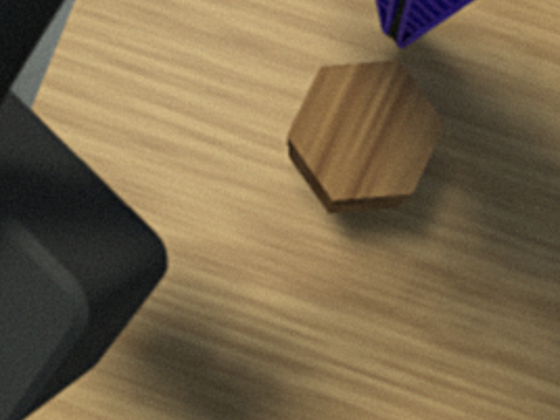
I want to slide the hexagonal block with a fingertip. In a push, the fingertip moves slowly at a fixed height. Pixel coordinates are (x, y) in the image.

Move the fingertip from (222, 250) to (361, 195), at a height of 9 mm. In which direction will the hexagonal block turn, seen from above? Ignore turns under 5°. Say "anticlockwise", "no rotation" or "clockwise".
anticlockwise
